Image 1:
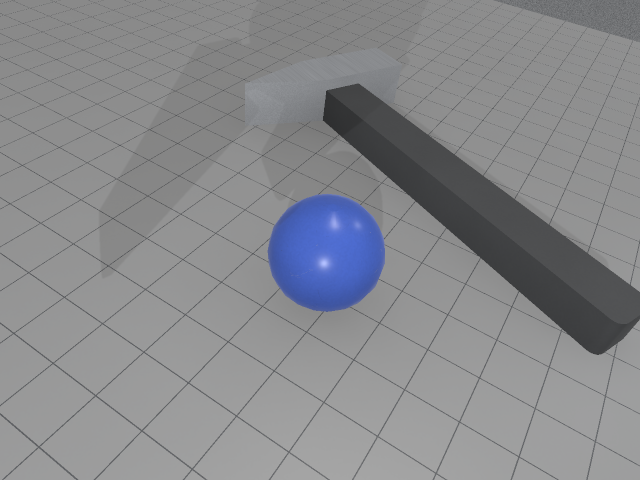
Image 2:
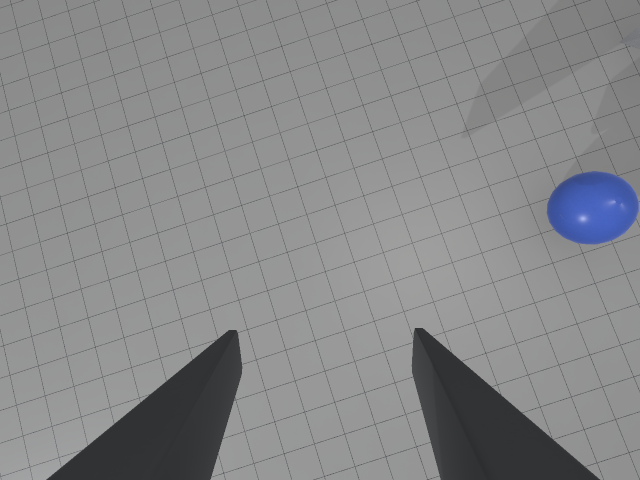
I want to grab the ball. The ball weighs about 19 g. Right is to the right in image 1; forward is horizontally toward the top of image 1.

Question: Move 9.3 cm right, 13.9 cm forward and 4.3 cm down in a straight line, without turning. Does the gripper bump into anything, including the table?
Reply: No
